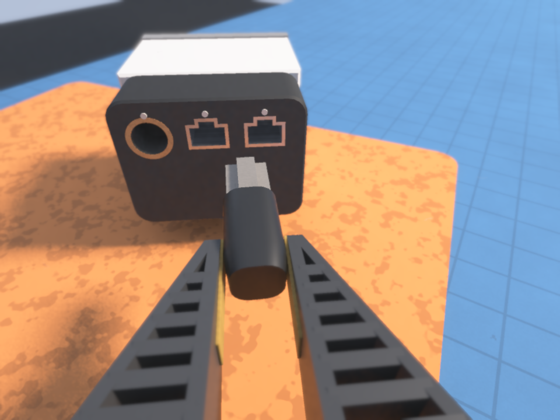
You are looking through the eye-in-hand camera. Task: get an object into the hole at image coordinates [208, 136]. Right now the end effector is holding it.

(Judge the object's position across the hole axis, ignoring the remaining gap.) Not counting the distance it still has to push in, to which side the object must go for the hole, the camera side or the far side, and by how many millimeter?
To the far side, 2.3 mm.
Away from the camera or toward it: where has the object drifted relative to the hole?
Toward it
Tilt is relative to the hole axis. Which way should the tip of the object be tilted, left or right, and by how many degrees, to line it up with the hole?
Right, 2 degrees
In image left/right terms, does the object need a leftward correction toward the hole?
Yes
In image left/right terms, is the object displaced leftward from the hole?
No
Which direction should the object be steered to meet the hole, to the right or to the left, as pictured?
It should be steered to the left.
